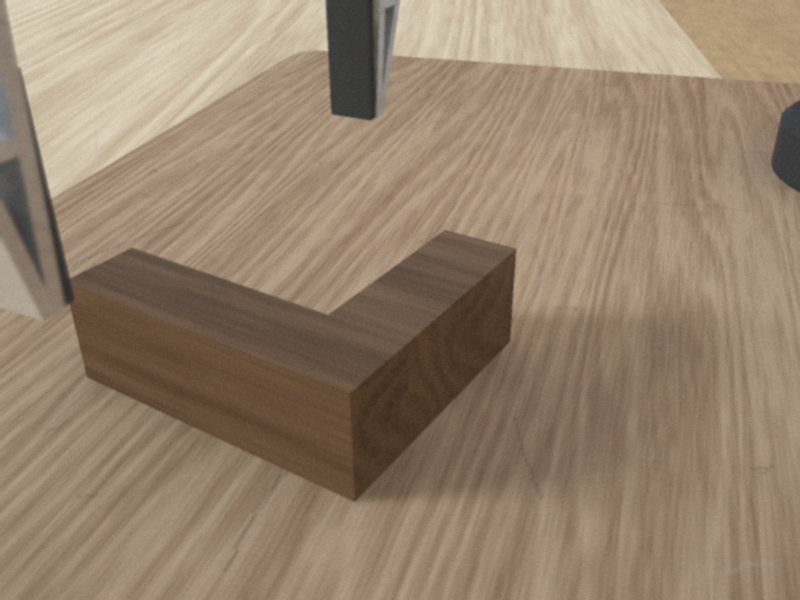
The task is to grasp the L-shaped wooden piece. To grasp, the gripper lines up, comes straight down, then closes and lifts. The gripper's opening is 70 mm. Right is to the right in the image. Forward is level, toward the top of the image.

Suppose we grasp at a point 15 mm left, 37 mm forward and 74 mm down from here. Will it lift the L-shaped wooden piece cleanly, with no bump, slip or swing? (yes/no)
no
